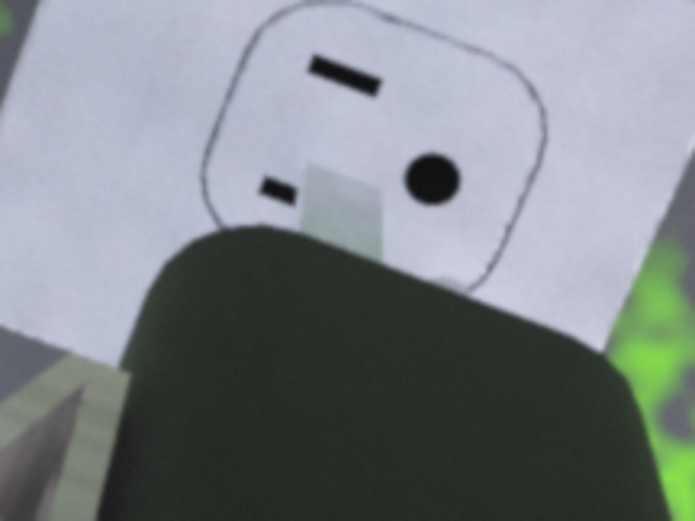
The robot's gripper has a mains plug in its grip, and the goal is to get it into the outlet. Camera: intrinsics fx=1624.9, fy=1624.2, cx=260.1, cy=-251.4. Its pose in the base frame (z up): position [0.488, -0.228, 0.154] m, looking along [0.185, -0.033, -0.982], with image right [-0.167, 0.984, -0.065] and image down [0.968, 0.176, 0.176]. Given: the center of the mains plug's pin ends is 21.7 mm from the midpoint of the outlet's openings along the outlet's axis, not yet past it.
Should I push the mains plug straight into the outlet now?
Yes. It's lined up and straight, so push it straight in.

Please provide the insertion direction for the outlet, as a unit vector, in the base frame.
[0.00, 0.00, -1.00]

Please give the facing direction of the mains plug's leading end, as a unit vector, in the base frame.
[0.00, 0.00, -1.00]

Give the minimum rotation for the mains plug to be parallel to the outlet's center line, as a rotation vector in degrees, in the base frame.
[0, 0, 0]
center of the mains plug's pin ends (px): (372, 275)
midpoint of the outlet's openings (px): (372, 156)
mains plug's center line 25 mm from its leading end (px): (372, 469)
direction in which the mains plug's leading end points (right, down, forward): [0.07, -0.17, 0.98]
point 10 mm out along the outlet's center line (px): (372, 206)
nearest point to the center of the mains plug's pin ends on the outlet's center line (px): (373, 274)
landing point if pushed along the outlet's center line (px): (371, 157)
